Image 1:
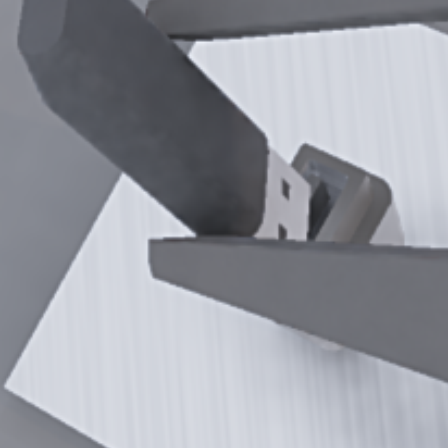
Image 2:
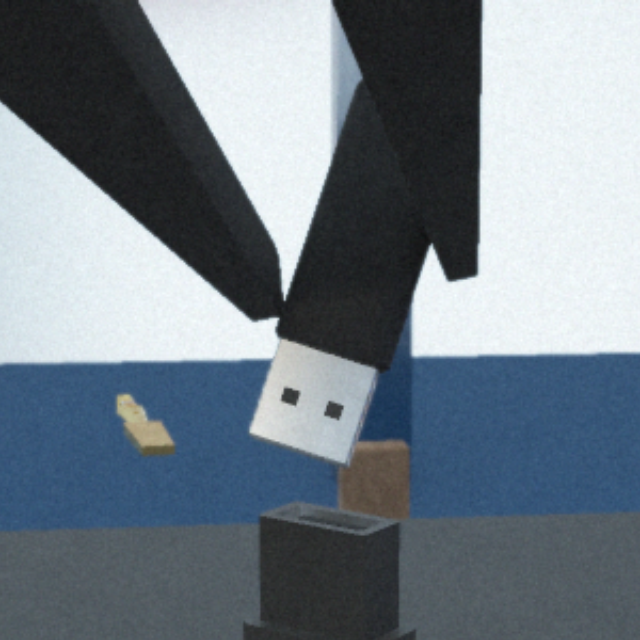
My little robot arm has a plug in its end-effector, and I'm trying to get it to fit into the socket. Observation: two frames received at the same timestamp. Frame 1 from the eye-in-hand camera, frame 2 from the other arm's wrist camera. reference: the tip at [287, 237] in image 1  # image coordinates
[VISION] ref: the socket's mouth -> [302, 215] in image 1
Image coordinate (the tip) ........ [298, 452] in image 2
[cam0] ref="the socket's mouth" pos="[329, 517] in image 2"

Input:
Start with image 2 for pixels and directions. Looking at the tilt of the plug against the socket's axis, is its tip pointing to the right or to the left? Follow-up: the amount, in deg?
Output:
left, 18.4°
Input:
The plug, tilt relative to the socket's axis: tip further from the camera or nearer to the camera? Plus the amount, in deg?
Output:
nearer, 17.9°
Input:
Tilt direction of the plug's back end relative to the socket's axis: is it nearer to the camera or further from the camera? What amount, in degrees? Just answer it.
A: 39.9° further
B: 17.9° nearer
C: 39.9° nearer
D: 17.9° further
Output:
D
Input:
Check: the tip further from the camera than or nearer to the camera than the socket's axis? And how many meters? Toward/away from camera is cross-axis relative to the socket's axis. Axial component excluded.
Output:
further, 0.0013 m
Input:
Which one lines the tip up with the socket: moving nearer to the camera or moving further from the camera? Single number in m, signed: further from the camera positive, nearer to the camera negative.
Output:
-0.0013
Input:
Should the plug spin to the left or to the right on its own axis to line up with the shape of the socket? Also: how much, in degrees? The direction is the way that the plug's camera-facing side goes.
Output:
left, 28.7°
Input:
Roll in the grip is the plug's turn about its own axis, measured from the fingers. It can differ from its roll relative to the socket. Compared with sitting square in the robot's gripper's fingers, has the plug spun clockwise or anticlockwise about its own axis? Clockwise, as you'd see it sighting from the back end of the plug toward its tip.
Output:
anticlockwise
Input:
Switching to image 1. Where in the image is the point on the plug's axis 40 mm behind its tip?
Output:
[94, 57]
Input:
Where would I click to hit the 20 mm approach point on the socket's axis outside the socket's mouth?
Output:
[282, 180]
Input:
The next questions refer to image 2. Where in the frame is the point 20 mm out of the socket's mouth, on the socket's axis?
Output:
[329, 348]
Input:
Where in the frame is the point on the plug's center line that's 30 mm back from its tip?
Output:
[378, 209]
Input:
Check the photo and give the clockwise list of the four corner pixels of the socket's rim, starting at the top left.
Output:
[274, 514], [298, 505], [384, 521], [360, 530]
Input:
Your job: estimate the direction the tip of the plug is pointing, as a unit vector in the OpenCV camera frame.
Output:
[-0.31, 0.95, -0.03]
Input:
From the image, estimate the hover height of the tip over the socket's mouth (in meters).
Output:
0.0076 m
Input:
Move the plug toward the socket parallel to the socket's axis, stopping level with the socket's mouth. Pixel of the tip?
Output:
[298, 515]
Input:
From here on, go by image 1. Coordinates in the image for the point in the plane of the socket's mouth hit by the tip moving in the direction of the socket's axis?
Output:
[295, 248]
